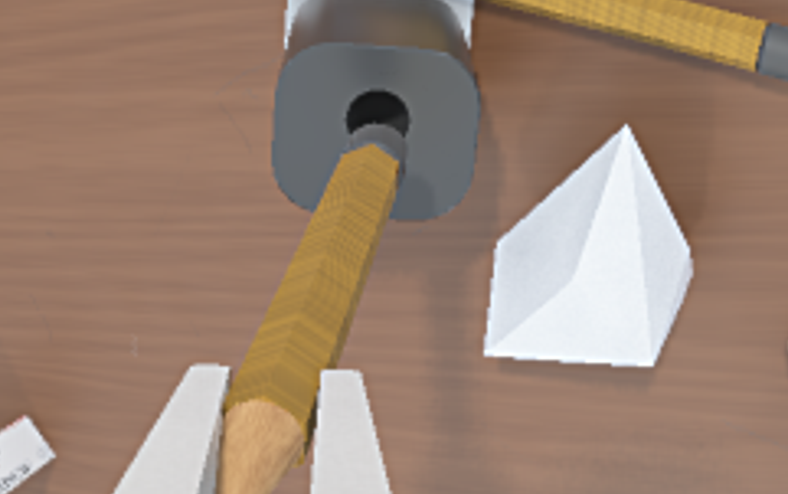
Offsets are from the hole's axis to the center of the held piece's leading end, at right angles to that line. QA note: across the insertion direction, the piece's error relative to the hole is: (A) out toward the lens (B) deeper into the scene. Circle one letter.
A
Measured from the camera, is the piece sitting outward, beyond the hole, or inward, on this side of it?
Inward
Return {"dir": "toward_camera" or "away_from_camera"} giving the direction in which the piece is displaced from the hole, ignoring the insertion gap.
{"dir": "toward_camera"}
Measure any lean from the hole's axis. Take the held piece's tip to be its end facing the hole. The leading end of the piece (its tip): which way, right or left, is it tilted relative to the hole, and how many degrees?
Right, 8°
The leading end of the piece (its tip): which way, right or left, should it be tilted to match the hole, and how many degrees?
Left, 8°
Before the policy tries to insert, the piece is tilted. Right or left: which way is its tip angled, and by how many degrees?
Right, 8 degrees
